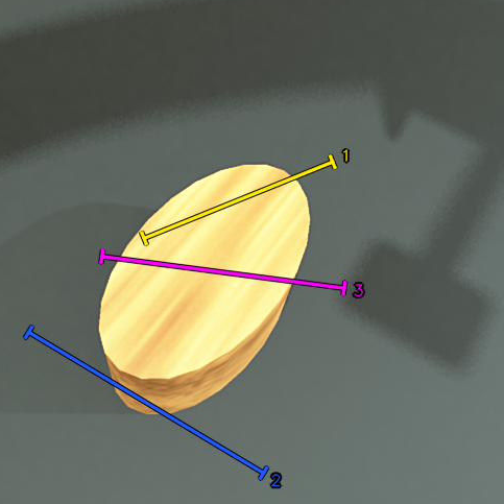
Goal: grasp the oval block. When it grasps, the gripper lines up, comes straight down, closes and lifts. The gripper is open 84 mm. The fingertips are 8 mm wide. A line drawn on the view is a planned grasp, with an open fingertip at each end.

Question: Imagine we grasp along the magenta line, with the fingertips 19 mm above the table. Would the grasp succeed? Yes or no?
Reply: Yes
